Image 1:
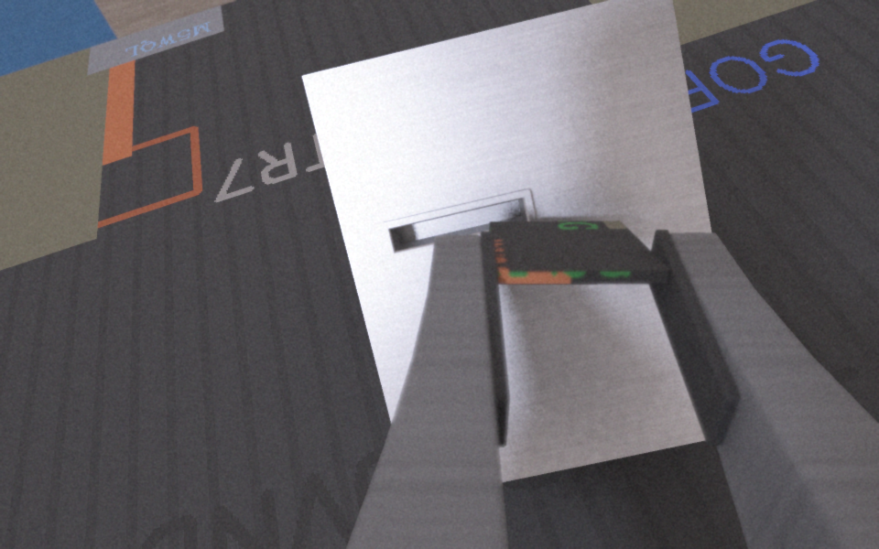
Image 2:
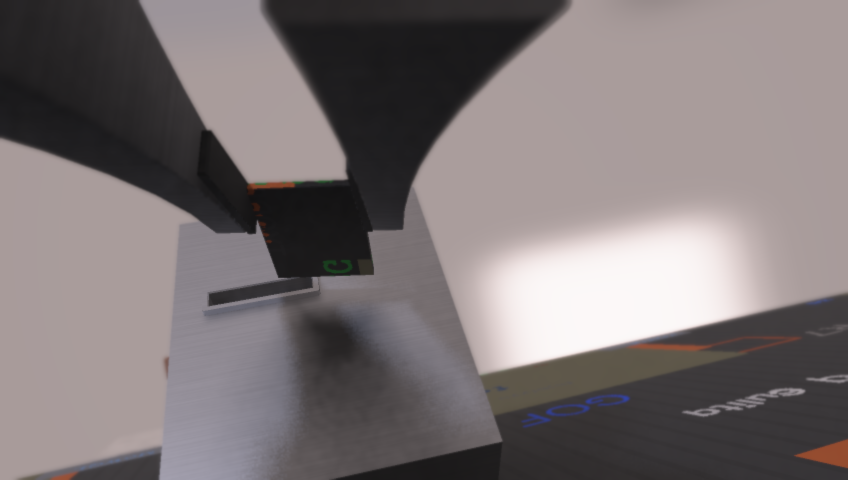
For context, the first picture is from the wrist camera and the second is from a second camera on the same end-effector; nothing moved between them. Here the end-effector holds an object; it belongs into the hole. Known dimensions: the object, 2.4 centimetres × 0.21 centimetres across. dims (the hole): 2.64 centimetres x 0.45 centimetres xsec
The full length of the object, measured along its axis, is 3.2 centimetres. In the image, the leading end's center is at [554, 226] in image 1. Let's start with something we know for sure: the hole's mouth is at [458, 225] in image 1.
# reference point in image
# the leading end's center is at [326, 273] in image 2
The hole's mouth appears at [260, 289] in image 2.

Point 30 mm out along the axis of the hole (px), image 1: [460, 245]
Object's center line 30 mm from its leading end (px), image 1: [580, 273]
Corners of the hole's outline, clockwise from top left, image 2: [208, 292], [311, 274], [312, 286], [208, 305]
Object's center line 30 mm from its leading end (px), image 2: [304, 190]
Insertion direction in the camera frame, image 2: [0.03, 0.73, 0.69]
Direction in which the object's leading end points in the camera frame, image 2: [0.05, 0.64, 0.77]
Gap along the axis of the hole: 0.53 cm
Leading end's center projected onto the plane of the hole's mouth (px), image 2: [329, 287]
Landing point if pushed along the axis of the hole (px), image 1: [550, 223]
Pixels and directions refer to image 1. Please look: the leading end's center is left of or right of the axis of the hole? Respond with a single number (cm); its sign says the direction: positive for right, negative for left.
+1.76
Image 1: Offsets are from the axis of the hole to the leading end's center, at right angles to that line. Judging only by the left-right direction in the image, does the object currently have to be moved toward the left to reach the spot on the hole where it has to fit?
Yes
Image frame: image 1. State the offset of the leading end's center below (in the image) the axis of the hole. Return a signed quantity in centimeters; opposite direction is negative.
-0.04
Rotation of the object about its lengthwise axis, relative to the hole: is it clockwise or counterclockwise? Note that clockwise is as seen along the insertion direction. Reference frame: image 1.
Clockwise
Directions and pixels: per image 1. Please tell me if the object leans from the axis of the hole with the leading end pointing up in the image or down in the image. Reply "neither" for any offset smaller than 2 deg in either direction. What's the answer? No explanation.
Up
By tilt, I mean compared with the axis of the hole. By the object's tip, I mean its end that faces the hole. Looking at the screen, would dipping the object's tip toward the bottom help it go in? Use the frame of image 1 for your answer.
Yes
